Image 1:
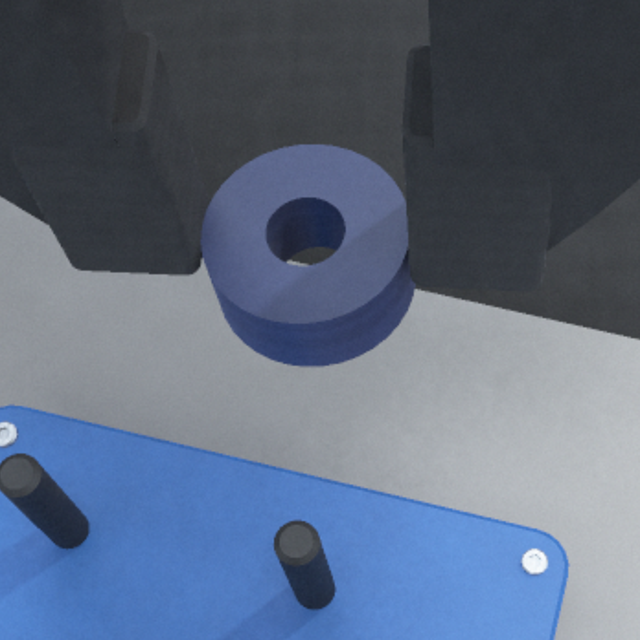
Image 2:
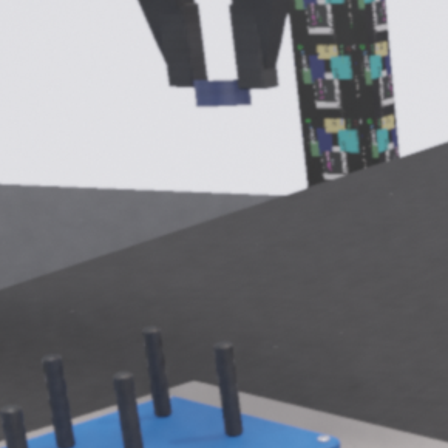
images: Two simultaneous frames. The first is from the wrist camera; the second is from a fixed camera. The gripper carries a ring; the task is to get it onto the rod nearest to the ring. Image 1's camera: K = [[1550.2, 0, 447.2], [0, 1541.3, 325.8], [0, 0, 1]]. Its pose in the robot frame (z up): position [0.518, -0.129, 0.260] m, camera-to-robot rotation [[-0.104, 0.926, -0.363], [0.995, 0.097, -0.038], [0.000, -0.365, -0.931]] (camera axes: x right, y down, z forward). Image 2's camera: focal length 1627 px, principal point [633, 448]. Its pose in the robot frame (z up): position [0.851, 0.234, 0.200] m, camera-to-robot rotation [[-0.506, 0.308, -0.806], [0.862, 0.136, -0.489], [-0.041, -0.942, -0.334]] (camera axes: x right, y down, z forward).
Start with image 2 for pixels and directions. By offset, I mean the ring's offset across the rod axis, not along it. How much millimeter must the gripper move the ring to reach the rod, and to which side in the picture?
9.9 mm to the left
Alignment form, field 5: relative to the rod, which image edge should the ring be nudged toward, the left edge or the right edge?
Left edge
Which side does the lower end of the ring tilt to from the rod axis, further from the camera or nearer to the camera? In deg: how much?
6° nearer
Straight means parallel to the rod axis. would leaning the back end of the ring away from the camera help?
no
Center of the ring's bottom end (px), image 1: [317, 279]
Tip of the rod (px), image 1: [296, 541]
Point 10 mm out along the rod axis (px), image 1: [289, 523]
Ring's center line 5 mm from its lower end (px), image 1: [310, 251]
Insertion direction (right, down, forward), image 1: [0.00, 0.36, 0.93]
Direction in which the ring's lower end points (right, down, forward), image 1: [0.04, 0.46, 0.89]
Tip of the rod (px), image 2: [222, 343]
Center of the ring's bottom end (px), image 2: [224, 106]
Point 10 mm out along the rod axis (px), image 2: [218, 314]
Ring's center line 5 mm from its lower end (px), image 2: [222, 90]
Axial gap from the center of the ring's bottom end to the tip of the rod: 77.5 mm
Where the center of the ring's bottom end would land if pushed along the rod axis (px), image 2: [253, 341]
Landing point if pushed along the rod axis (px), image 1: [362, 504]
